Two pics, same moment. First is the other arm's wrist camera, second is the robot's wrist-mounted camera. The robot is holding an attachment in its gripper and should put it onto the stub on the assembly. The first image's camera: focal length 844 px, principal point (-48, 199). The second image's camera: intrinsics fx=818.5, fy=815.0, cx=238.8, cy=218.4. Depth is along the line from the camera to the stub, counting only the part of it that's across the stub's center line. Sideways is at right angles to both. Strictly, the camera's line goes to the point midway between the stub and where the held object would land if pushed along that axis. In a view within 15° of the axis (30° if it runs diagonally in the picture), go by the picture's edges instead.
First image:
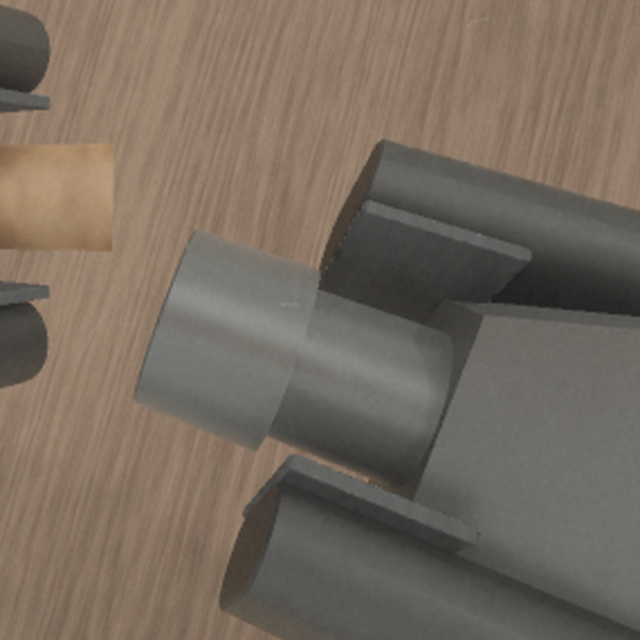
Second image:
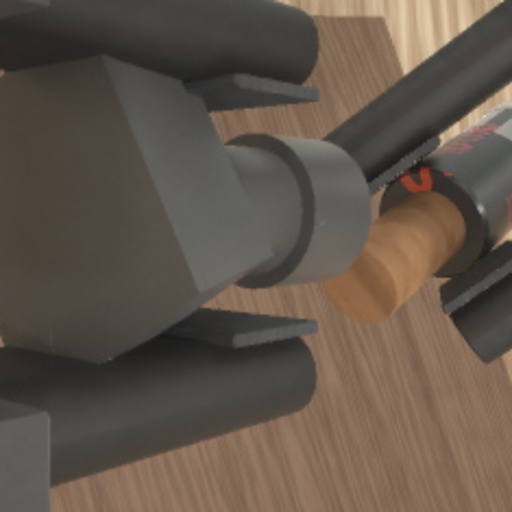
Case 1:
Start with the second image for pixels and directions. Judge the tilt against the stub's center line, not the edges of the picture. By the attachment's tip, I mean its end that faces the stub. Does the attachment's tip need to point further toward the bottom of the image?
No
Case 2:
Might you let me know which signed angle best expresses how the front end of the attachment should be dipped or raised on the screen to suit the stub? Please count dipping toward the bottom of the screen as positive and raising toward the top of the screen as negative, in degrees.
-18.1°
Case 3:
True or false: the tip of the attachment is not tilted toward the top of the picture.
True
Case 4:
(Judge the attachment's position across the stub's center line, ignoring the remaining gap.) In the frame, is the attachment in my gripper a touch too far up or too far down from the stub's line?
up
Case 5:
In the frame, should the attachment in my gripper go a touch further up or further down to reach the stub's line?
down
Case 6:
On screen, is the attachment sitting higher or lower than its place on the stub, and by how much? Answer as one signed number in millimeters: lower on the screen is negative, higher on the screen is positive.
+12.6 mm
